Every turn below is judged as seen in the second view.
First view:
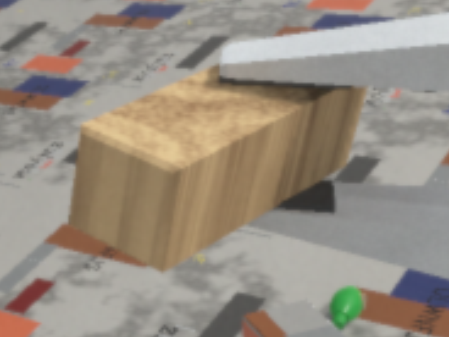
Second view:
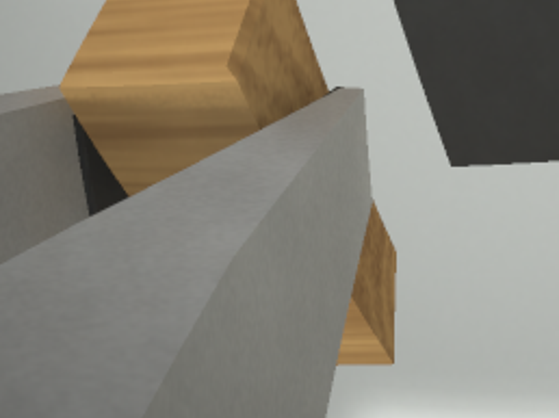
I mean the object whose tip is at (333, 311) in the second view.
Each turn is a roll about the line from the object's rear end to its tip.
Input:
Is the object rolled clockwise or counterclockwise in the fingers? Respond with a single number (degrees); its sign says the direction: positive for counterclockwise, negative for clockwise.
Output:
+8
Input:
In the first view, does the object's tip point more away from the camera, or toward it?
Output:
Toward
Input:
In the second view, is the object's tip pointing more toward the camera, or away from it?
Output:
Away
